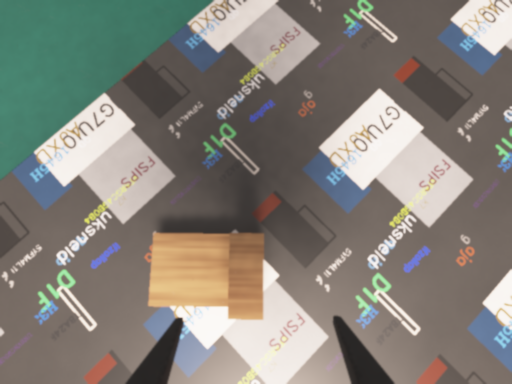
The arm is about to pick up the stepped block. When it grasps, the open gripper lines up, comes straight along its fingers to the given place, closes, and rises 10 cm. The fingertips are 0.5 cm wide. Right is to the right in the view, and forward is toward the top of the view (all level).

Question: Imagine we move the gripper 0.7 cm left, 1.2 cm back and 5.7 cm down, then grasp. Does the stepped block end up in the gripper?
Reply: No.

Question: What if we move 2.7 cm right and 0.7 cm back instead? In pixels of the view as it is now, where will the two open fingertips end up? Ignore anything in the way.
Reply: (241, 336) and (392, 335)

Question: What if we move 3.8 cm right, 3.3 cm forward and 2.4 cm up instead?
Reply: (266, 249) and (438, 248)
